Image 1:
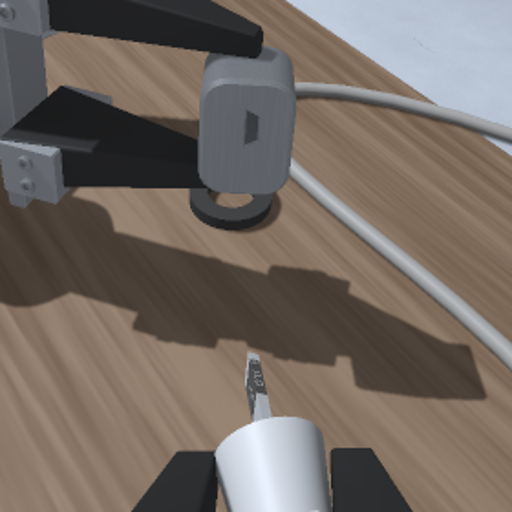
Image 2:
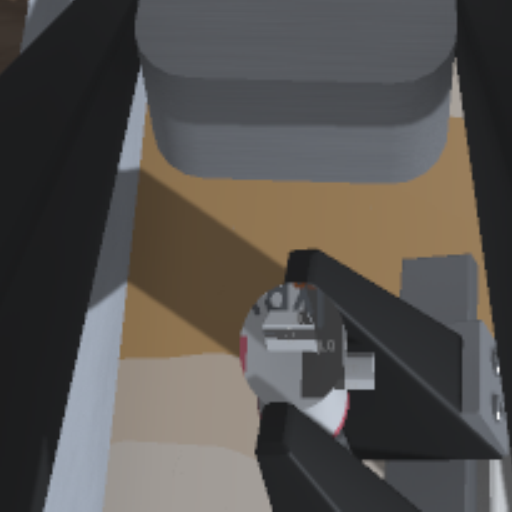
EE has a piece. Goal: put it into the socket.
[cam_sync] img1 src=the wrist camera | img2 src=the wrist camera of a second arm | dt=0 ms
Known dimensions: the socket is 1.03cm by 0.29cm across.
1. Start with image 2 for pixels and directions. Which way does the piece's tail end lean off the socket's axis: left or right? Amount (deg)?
Right, 1°
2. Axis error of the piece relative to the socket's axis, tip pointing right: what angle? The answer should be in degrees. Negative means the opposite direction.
-1
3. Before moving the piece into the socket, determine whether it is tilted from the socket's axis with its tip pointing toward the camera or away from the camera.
Toward
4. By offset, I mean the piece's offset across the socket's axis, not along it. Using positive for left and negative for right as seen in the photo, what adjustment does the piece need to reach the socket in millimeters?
-8.2 mm
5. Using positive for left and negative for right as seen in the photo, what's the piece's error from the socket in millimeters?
+8.2 mm
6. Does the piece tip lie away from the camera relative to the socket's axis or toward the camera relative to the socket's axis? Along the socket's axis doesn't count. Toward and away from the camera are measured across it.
Away
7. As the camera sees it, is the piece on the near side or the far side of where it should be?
the far side
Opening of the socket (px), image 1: (251, 129)
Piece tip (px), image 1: (251, 365)
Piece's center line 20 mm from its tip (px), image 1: (272, 470)
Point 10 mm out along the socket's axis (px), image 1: (251, 151)
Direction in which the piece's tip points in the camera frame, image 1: [-0.21, -0.58, 0.79]
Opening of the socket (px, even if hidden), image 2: (335, 77)
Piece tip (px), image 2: (288, 318)
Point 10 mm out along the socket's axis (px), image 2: (336, 124)
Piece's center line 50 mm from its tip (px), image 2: (301, 386)
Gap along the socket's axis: 65.5 mm
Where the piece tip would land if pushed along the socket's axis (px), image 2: (269, 69)
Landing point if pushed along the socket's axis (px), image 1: (253, 156)
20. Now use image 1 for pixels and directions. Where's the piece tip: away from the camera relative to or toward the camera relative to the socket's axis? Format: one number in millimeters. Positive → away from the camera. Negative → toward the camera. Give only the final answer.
8.4
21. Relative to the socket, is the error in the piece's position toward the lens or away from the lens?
Away from the lens
